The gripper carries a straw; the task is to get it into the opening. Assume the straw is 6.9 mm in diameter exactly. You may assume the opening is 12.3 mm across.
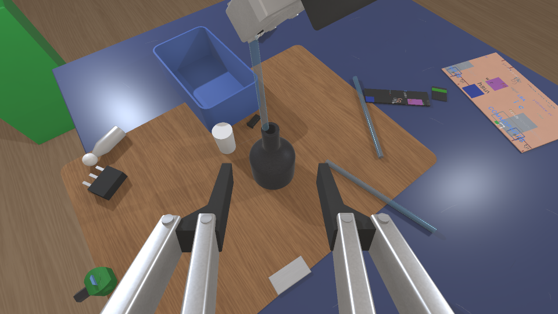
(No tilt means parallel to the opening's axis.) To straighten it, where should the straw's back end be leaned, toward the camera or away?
It should be leaned toward the camera.

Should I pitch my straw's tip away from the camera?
Yes.

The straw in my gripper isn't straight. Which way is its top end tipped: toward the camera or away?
Away from the camera.

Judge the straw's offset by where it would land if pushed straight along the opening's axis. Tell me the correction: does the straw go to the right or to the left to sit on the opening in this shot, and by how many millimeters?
To the right, 4.6 millimeters
